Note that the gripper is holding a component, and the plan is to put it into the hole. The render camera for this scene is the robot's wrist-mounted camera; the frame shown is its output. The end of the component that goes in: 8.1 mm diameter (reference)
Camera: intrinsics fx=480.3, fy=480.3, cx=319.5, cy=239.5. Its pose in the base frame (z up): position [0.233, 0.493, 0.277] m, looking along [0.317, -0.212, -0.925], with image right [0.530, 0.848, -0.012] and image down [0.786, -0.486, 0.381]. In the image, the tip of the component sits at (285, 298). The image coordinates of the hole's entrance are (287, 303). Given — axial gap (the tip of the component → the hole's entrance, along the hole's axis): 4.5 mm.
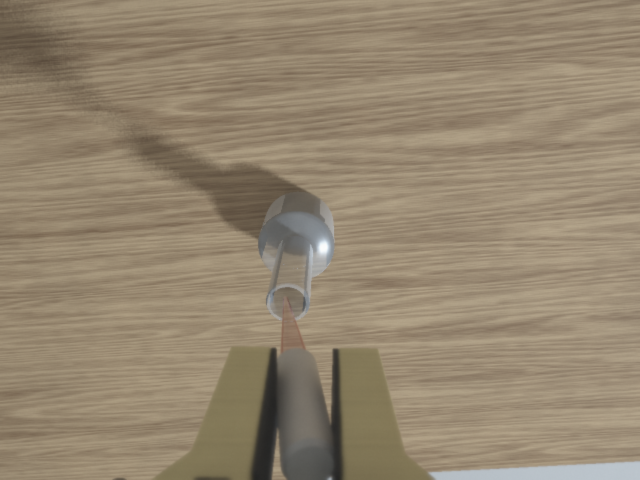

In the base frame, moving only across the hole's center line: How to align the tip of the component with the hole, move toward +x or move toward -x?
+x

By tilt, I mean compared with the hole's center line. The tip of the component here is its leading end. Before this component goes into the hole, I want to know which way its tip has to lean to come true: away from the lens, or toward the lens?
Toward the lens

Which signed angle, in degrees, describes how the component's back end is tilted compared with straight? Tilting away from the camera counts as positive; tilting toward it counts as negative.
-8°

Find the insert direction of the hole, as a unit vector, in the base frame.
[0.00, 0.00, -1.00]

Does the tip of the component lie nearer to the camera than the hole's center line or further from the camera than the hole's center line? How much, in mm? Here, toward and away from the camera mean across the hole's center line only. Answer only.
nearer, 4.3 mm

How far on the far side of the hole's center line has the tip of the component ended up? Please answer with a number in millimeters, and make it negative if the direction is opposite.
-4.3

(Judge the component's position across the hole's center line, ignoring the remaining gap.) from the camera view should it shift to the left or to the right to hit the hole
to the right

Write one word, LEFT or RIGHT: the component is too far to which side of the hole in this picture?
LEFT

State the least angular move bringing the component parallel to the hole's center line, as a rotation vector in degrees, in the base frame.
[10, 1, 0]

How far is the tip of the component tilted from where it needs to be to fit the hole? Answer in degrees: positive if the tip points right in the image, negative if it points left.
-7°

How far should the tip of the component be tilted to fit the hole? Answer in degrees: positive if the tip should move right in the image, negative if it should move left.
+7°
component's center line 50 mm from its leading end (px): (297, 377)
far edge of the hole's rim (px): (285, 318)
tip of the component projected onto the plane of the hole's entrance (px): (286, 292)
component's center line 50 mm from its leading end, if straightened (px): (269, 397)
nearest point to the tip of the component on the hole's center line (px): (286, 309)
